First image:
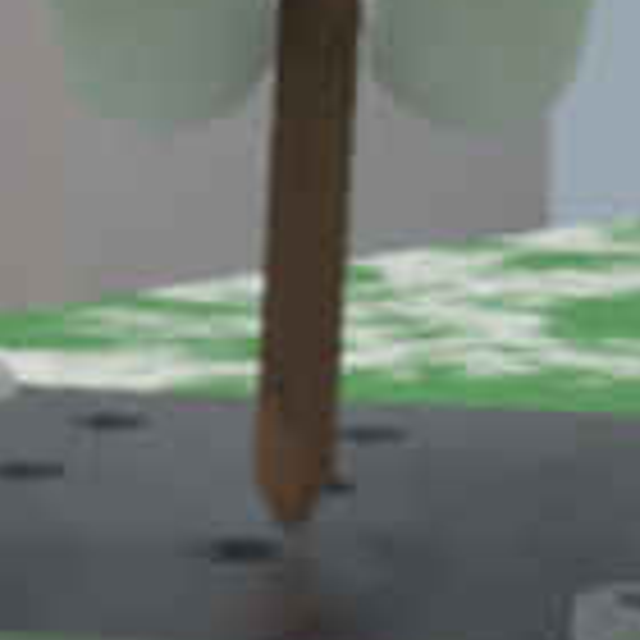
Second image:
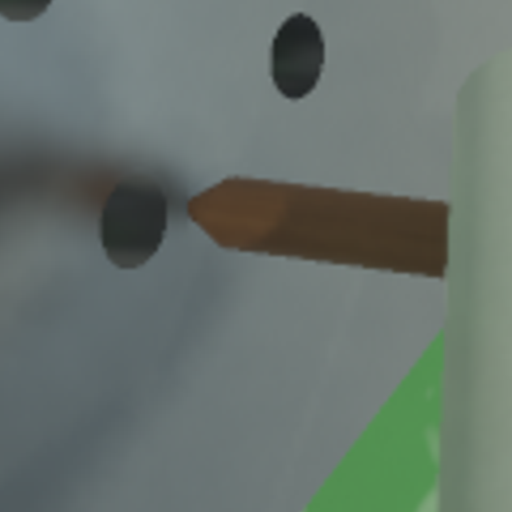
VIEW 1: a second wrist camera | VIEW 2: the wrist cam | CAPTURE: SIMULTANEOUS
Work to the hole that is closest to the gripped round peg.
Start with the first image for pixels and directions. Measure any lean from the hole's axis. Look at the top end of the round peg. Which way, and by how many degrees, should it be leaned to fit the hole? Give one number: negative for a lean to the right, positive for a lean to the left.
+2.5°
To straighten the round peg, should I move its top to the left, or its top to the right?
Top to the left
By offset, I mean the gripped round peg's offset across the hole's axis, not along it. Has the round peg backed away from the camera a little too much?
Yes
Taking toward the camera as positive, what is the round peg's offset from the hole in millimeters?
-3.5 mm
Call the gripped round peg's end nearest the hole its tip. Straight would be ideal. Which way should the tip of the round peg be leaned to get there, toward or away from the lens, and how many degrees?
Away from the lens, 3.7°
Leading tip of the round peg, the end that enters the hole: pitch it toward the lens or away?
Away
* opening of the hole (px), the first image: (235, 551)
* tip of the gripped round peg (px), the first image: (290, 526)
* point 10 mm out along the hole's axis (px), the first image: (237, 363)
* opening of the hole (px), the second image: (134, 222)
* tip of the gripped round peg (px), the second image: (194, 207)
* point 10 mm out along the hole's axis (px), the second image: (270, 245)
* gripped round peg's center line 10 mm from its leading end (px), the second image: (334, 225)
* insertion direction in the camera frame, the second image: [-0.91, -0.13, 0.39]
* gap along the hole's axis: 0.6 mm
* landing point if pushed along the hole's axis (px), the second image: (186, 206)
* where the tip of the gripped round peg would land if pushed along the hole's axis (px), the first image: (290, 536)
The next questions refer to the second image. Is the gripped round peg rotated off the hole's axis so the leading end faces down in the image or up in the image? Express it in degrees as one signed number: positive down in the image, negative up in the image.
1.8
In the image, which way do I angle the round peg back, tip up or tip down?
Tip up
